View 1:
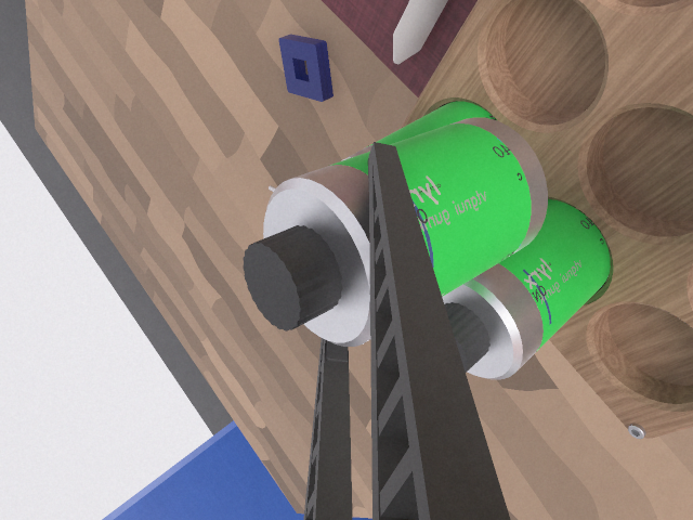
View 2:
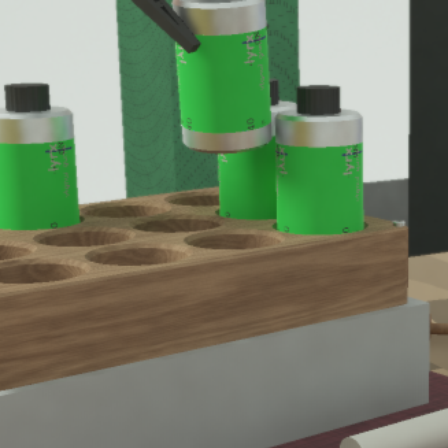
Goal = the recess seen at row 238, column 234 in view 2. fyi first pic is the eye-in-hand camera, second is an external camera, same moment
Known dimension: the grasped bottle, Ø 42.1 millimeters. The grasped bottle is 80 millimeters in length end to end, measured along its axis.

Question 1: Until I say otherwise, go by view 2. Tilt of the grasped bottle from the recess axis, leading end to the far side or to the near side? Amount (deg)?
Far side, 8°
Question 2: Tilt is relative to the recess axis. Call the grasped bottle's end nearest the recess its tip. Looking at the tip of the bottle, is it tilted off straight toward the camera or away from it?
Away
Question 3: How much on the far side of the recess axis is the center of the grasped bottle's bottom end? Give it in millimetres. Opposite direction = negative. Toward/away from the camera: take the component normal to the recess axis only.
25.2
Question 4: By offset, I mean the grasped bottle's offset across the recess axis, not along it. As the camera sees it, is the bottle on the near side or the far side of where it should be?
the far side
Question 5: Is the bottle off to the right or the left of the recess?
It's off to the left.
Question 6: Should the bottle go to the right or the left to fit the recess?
It should go to the right.
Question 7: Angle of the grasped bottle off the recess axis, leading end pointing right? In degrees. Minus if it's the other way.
2
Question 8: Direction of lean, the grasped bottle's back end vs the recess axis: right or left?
Left
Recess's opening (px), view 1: [537, 63]
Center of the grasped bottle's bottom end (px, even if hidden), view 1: [487, 186]
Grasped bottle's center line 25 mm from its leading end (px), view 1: [433, 211]
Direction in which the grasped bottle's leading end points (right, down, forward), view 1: [0.73, -0.35, 0.58]
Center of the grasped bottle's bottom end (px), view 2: [228, 142]
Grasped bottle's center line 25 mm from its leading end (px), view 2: [224, 90]
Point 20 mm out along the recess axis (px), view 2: [233, 196]
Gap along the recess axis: 41.3 mm
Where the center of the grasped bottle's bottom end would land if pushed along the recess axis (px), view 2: [230, 228]
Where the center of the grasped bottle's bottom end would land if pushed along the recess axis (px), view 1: [560, 136]
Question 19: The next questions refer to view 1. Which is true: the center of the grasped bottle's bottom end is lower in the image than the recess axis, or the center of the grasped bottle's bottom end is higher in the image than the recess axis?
Lower
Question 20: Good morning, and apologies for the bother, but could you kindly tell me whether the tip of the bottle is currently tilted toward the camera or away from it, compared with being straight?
Away
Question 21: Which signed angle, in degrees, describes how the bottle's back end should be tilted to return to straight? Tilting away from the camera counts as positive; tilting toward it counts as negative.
+4°
